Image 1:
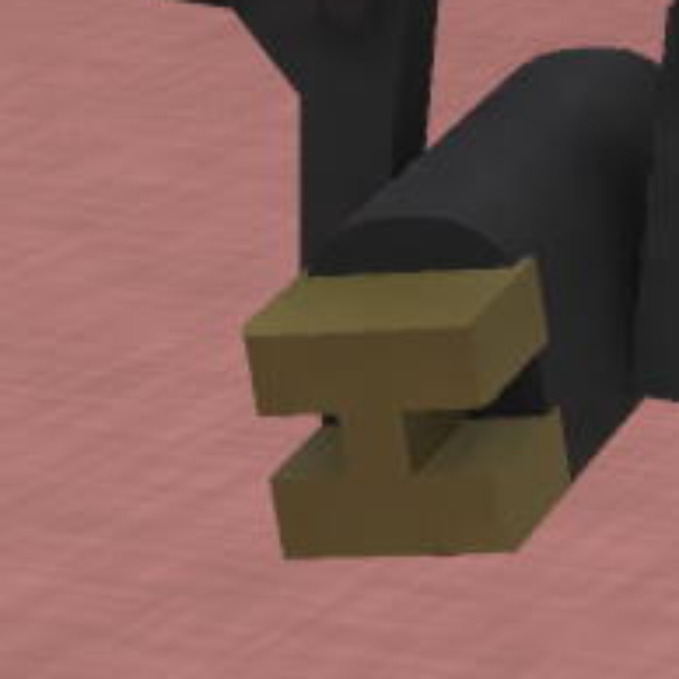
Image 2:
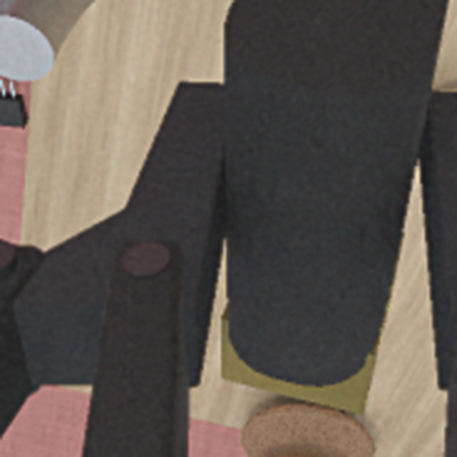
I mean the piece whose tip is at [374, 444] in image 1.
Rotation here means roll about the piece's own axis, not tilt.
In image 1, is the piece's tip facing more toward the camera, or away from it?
Toward
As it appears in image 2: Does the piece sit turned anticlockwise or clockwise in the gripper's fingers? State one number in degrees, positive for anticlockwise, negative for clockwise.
-13
